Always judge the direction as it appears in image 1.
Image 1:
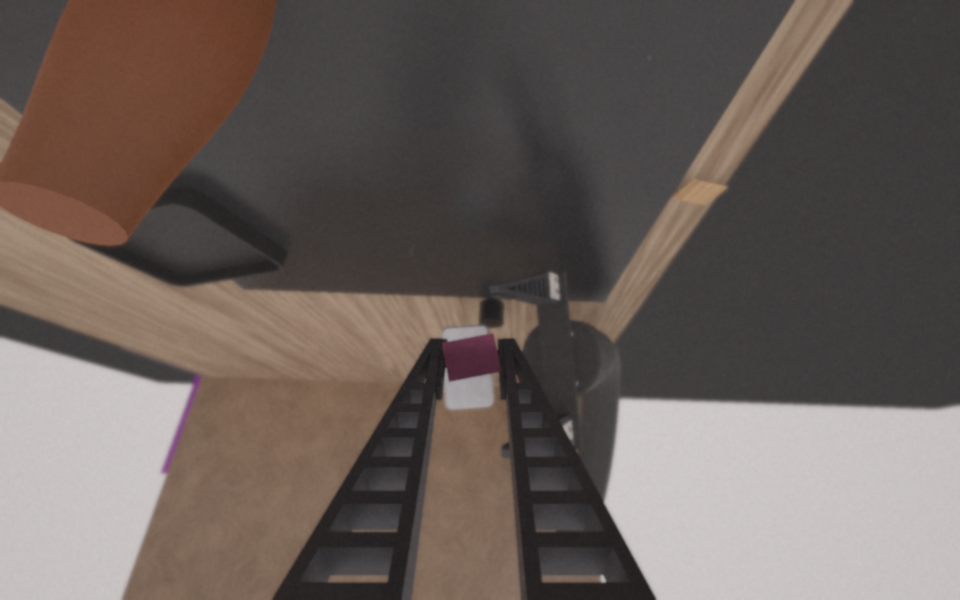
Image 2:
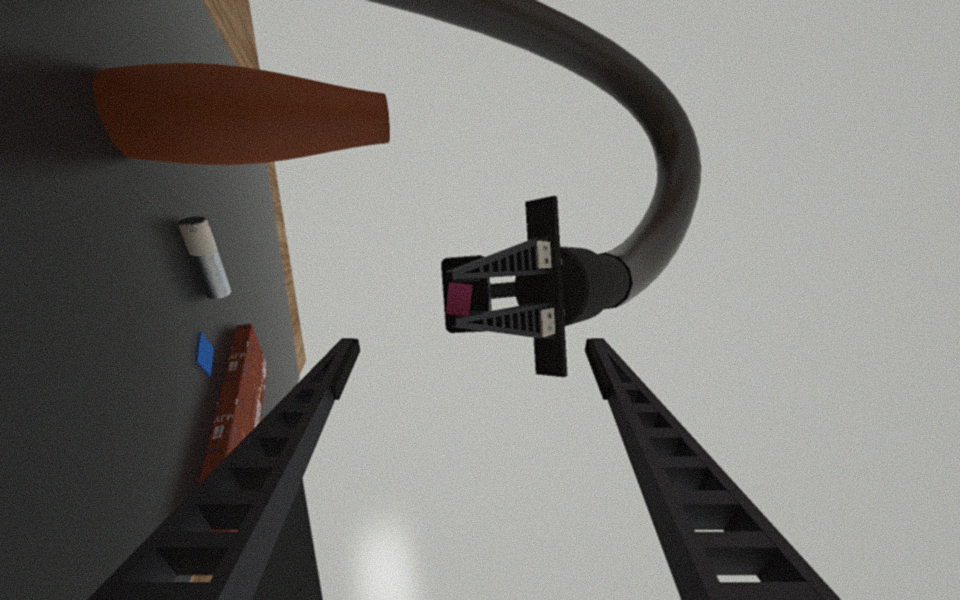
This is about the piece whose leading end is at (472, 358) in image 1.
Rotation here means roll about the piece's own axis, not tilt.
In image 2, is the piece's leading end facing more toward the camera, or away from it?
Toward

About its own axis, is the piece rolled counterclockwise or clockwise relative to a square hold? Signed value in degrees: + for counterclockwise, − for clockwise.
11
